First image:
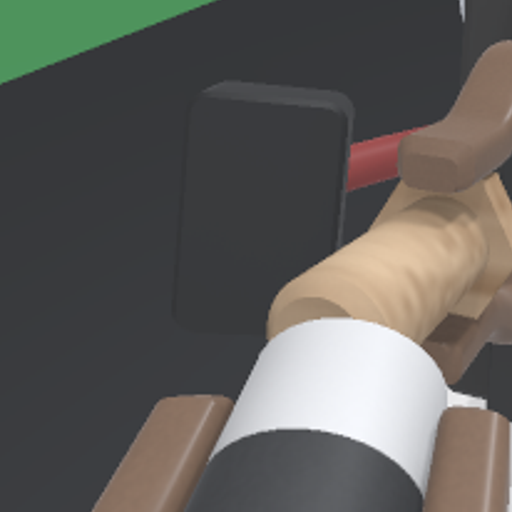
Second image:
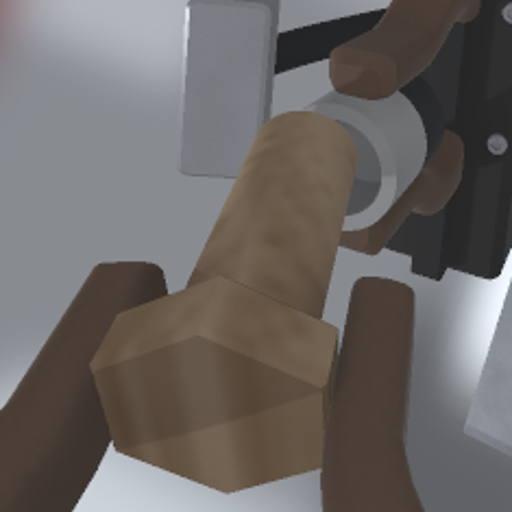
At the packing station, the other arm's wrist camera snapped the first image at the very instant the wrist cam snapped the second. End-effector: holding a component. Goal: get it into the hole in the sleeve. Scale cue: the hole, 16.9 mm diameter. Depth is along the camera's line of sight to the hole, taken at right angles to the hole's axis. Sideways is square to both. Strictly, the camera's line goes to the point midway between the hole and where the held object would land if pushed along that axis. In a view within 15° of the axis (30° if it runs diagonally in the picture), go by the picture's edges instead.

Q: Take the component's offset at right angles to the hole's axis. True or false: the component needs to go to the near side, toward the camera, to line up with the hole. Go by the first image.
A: False
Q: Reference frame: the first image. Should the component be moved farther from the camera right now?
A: Yes
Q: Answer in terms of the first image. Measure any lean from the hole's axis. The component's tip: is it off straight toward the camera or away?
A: Toward, by 13°.
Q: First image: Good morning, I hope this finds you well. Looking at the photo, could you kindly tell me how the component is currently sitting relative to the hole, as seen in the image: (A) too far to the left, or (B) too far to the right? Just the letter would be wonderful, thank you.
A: A
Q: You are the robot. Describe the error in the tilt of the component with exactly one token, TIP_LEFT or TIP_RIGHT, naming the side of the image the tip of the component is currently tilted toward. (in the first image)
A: TIP_LEFT
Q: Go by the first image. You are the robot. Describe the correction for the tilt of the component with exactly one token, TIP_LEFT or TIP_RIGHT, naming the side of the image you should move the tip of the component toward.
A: TIP_RIGHT
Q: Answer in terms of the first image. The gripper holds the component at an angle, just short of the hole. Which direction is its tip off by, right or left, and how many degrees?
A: Left, 19 degrees
